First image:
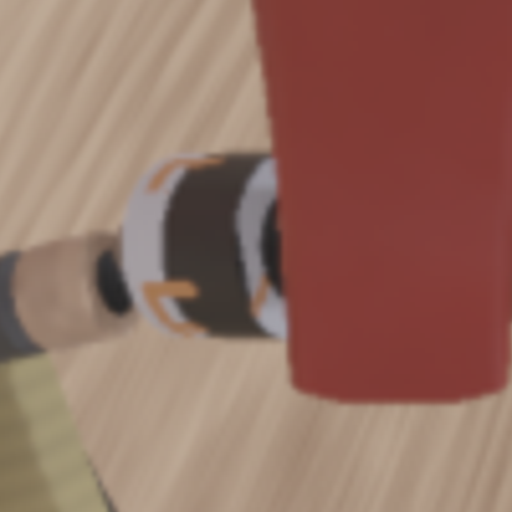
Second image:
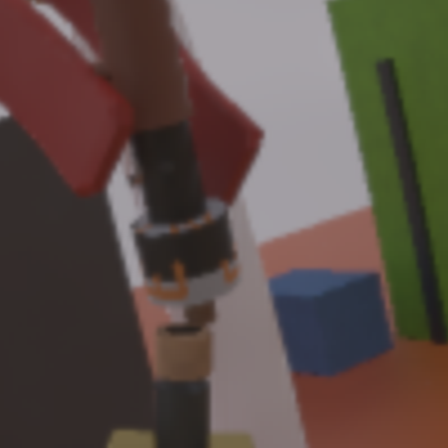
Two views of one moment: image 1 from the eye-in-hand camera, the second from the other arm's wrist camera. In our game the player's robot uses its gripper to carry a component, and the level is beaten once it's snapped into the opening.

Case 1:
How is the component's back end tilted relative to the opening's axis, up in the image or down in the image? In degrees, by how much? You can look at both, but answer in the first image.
10° down

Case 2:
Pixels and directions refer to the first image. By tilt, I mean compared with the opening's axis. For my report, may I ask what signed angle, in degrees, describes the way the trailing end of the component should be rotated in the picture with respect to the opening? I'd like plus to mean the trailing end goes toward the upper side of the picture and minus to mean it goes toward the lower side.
+10°

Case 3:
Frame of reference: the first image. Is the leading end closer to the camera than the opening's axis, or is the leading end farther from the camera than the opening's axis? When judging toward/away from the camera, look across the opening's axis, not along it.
farther
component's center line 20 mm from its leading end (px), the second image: (174, 199)
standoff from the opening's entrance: 1 mm
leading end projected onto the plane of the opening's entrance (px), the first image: (125, 248)
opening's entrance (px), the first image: (115, 282)
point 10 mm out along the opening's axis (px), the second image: (183, 264)

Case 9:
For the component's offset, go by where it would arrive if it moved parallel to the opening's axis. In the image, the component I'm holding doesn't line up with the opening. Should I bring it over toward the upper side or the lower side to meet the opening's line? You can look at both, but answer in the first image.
lower
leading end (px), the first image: (133, 246)
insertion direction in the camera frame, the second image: [0.00, 0.96, 0.28]
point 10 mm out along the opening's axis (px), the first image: (219, 258)

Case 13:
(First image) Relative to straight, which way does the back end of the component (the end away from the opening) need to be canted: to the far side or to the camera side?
Far side

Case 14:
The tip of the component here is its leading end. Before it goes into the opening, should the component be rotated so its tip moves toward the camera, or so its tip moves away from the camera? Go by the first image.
It should be rotated so its tip moves toward the camera.
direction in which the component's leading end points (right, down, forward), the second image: [0.22, 0.89, 0.40]
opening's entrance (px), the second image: (183, 329)
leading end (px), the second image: (201, 320)
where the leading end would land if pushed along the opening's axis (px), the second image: (201, 325)
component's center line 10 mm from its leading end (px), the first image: (225, 246)

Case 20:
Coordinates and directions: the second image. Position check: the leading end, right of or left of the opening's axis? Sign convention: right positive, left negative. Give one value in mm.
3

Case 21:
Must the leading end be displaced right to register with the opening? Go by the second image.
no
